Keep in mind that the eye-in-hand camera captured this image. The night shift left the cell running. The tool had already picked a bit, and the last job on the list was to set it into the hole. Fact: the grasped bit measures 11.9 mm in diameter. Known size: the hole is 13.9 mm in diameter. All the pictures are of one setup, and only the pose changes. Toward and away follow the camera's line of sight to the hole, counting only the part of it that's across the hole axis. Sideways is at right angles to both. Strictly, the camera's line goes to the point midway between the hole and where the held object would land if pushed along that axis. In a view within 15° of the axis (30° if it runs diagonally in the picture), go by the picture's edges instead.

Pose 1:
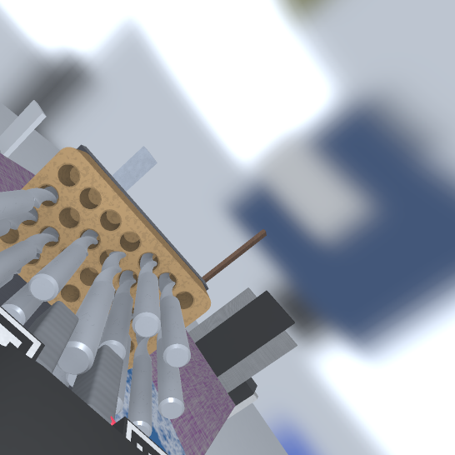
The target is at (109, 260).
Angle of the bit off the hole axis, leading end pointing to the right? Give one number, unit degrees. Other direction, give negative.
0
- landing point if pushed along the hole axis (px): (117, 254)

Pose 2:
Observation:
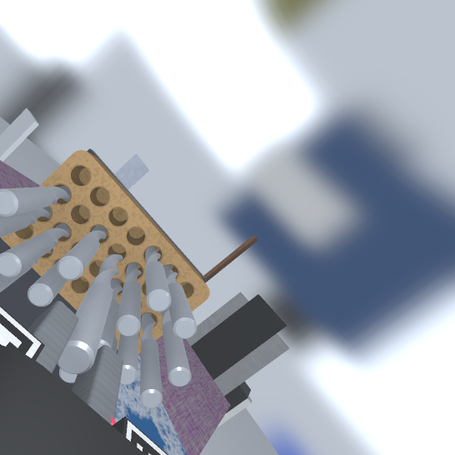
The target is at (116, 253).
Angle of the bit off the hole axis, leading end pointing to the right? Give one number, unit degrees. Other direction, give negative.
0
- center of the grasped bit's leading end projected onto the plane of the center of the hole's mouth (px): (117, 251)

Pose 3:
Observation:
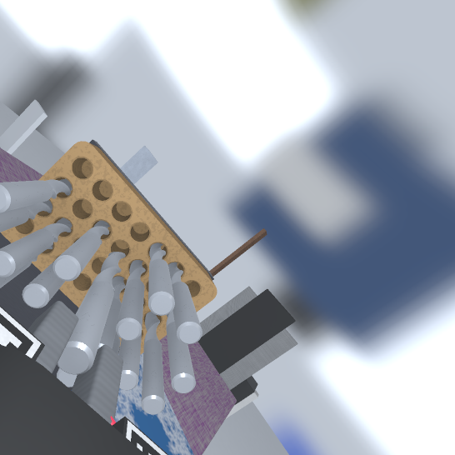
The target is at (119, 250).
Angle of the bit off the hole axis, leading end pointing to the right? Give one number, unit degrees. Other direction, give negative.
0
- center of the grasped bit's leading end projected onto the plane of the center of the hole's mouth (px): (119, 250)

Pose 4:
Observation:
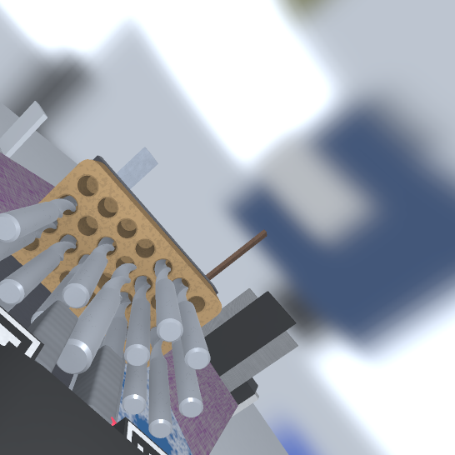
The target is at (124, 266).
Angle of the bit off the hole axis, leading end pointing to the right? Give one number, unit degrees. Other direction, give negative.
5
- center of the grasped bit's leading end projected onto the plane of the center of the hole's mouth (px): (129, 262)

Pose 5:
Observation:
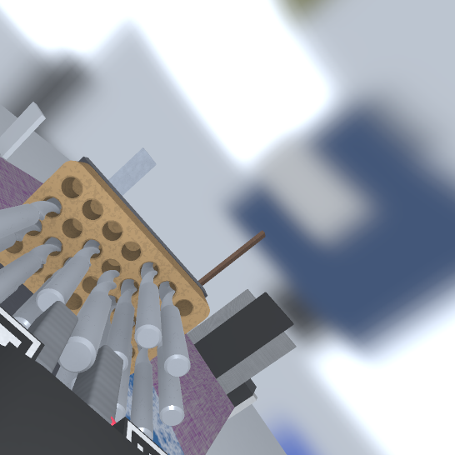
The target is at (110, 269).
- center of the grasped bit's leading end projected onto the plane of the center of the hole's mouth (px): (112, 271)
